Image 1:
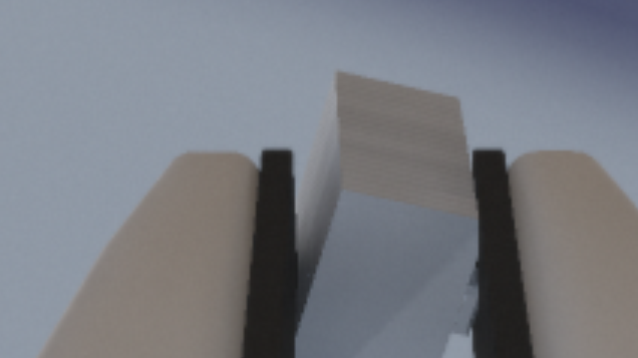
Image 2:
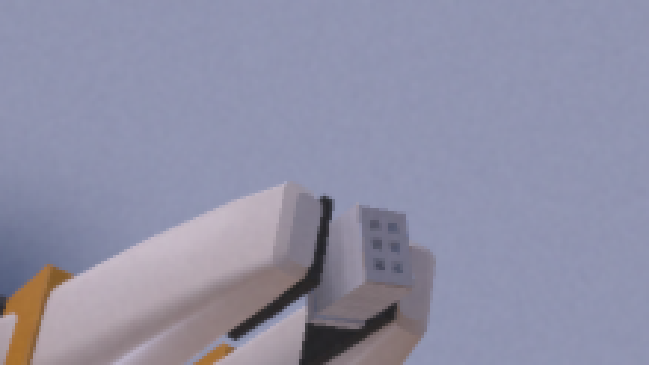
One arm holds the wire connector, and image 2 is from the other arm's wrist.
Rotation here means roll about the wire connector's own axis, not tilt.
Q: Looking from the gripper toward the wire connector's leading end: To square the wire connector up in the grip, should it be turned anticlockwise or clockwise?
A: anticlockwise
